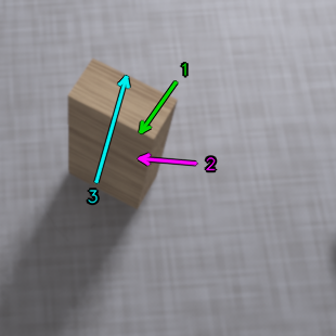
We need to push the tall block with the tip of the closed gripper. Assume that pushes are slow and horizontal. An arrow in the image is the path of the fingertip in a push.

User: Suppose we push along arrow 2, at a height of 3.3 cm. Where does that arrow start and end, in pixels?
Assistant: From (195, 163) to (139, 158)

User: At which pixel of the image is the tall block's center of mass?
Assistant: (117, 140)

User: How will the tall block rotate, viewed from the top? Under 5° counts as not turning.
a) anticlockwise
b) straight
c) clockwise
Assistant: b
